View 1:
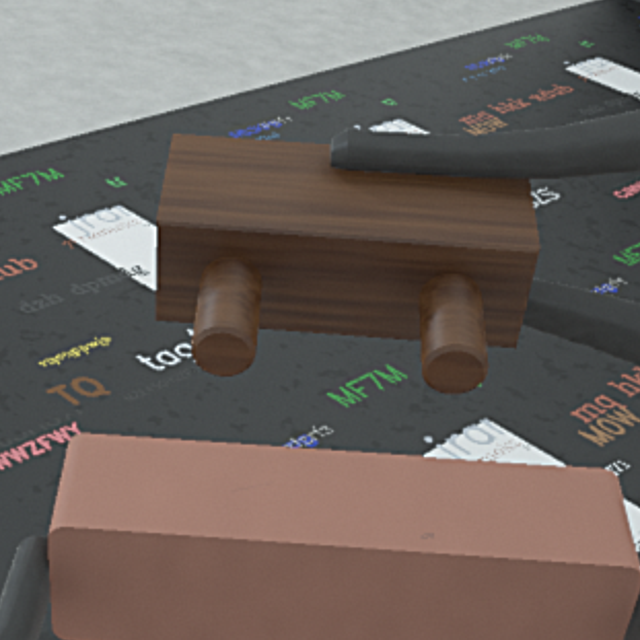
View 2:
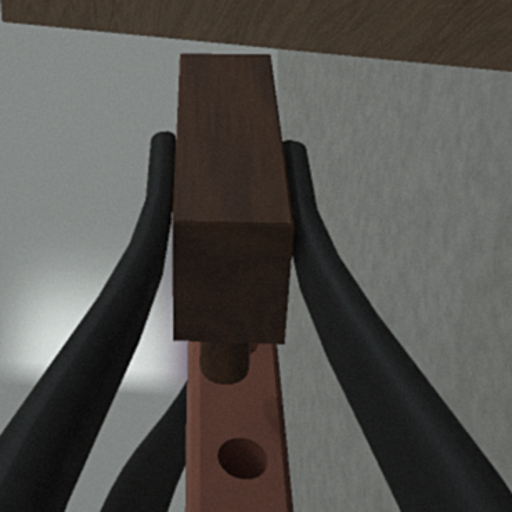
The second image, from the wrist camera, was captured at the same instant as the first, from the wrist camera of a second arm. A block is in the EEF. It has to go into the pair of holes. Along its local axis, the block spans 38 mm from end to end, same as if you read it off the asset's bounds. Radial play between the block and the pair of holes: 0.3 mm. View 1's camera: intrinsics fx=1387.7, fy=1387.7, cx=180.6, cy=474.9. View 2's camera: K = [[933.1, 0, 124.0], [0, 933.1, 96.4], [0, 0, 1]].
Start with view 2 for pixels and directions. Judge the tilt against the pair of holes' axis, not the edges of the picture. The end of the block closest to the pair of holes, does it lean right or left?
It leans right.
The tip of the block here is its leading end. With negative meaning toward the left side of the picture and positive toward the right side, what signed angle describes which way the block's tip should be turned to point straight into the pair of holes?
-4°
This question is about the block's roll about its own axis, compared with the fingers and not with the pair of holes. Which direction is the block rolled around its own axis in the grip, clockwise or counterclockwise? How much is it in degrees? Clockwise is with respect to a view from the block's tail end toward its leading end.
0°
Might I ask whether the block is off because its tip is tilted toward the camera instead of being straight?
No
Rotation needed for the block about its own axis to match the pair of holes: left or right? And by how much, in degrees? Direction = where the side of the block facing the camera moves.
0°
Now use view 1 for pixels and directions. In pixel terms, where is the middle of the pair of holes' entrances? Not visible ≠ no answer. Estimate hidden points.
(343, 503)
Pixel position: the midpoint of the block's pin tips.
(338, 363)
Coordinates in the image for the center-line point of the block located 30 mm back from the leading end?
(341, 225)
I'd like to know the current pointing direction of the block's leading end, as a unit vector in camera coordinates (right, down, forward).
[-0.10, 0.69, -0.71]
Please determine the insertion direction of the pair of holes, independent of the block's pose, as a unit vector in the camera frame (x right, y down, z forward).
[-0.08, 0.65, -0.76]
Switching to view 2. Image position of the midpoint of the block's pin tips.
(222, 307)
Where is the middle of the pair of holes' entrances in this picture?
(239, 394)
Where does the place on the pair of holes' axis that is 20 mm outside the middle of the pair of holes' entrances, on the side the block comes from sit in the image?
(251, 314)
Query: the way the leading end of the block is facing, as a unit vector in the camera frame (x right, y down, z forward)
[0.03, 0.86, 0.51]
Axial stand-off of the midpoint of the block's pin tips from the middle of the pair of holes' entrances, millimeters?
20.3 mm
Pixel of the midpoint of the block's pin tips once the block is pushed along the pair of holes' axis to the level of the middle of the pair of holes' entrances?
(212, 388)
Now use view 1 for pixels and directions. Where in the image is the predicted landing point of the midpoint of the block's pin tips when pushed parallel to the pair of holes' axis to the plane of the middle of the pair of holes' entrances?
(340, 469)
